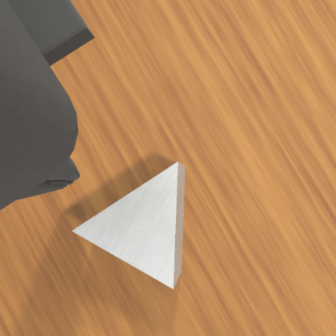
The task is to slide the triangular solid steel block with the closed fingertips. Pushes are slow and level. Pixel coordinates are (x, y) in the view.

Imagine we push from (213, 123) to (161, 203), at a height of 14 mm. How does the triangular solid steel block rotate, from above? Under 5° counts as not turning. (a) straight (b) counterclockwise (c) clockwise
a
